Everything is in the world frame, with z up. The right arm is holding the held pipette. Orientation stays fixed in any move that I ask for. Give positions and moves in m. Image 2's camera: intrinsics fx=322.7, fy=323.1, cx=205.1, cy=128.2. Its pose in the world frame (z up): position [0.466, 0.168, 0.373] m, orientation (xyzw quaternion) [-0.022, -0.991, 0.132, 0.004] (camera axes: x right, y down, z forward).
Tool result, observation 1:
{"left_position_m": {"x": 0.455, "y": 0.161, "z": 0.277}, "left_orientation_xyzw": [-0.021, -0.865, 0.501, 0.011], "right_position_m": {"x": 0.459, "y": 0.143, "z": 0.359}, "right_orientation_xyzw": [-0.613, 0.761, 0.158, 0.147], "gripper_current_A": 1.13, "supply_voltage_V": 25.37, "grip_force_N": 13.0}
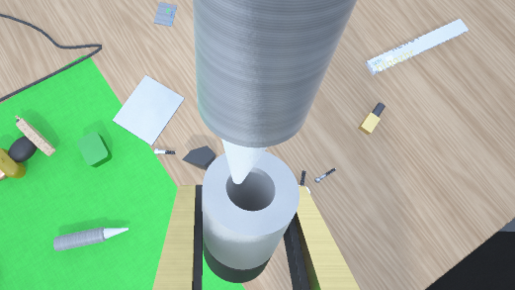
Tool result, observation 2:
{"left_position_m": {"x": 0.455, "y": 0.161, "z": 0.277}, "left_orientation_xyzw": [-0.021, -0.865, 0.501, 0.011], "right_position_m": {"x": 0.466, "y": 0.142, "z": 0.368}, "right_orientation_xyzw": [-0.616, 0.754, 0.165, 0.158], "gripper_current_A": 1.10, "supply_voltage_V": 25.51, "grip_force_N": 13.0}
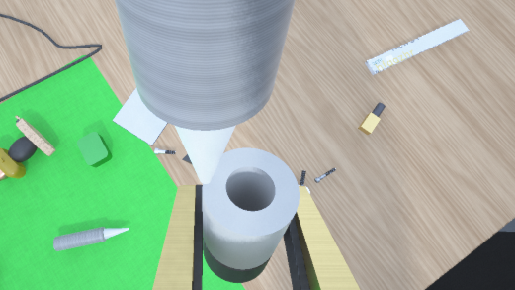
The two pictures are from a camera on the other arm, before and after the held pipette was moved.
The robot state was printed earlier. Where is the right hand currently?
{"x": 0.466, "y": 0.142, "z": 0.368}
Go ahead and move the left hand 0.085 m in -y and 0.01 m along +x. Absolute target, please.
{"x": 0.465, "y": 0.076, "z": 0.277}
